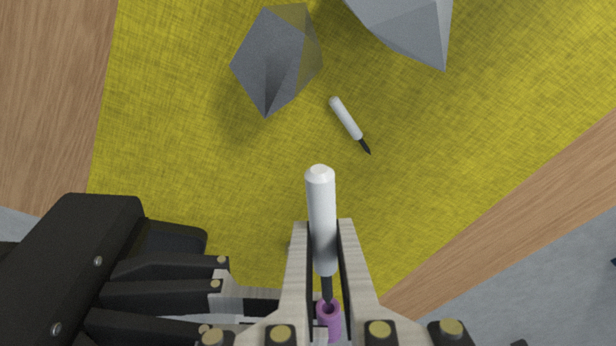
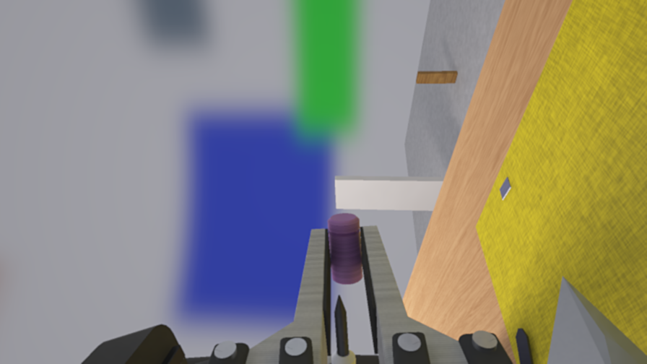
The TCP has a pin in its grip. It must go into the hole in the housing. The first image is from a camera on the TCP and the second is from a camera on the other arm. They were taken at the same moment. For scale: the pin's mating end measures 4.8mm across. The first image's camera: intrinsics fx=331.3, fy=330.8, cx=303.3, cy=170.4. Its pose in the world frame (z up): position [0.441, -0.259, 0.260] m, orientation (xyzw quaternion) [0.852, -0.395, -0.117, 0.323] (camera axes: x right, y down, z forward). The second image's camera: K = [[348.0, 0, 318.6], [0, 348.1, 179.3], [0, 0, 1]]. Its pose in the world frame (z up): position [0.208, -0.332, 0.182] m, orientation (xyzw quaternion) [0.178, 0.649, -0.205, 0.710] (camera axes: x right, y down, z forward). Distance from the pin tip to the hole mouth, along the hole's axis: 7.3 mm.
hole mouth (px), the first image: [328, 306]
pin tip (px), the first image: [328, 305]
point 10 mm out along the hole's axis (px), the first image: [327, 294]
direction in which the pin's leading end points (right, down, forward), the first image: [0.08, 0.80, 0.59]
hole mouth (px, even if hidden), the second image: [347, 277]
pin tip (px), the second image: [339, 295]
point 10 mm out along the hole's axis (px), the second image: [349, 301]
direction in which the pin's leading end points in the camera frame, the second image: [-0.07, -0.97, -0.21]
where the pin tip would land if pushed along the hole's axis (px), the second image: [337, 277]
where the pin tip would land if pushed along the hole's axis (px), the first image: [328, 314]

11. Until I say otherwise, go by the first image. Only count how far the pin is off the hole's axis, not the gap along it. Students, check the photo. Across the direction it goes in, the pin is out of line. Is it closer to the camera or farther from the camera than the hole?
Closer

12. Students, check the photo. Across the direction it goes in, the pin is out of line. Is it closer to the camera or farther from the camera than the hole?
Closer

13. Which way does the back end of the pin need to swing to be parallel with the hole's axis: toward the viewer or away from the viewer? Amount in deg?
0 degrees

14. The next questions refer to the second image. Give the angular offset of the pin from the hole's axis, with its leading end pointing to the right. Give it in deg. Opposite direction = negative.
0
